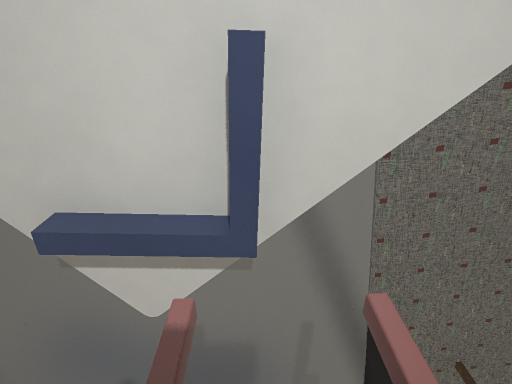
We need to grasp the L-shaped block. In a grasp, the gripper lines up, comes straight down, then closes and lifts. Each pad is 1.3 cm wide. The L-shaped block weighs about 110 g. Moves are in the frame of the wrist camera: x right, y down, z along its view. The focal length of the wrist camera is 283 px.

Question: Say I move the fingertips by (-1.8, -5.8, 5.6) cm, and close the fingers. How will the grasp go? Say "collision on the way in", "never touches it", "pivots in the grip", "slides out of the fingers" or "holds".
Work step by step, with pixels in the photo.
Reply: Open fingertips: (186, 180) and (302, 178)
Their height above the table: 1.3 cm
Way in: clear.
The fingers overlap it by 1.2 cm from their tips.
Width at the pads: 1.8 cm
Once gripped, the pads press on it head-on.
Weight: about 110 g
Center of mass: (190, 197), 3.8 cm horizontally from the middle of where it's gripped
The pads can hold that.
Answer: holds
